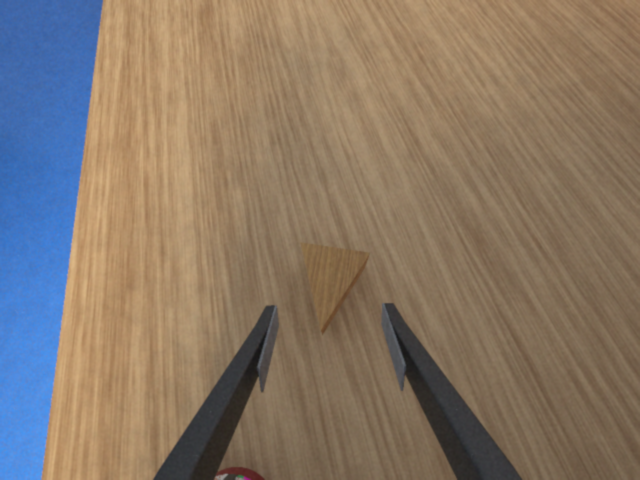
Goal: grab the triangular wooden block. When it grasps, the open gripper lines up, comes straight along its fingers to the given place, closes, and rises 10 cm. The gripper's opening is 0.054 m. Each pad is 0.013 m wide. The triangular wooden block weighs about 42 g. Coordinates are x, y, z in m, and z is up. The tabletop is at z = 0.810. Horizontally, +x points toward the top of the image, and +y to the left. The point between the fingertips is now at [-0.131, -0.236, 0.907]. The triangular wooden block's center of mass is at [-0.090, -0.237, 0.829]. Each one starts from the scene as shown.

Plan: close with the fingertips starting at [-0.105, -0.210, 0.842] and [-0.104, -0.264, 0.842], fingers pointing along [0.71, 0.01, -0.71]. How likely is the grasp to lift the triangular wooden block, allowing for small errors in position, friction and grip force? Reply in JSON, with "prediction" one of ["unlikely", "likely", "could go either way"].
{"prediction": "could go either way"}

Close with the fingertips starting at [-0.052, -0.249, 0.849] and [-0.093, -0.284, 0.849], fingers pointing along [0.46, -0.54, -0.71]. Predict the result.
It slips out of the fingers as they lift.

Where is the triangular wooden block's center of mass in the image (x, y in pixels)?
[330, 279]

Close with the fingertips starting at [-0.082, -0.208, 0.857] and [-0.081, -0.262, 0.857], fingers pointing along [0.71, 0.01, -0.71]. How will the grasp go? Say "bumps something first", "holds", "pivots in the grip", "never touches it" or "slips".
never touches it

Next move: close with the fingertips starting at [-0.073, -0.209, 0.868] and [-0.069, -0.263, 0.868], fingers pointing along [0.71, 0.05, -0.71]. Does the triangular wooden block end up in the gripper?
No.

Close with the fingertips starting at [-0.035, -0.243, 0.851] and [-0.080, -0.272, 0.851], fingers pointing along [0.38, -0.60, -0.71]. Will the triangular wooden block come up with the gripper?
No.

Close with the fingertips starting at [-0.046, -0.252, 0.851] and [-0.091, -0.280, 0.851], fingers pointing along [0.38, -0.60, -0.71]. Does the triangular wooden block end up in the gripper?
No.

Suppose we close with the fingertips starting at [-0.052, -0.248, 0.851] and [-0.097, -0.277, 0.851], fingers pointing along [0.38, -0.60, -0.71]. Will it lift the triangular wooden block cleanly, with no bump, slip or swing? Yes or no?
No
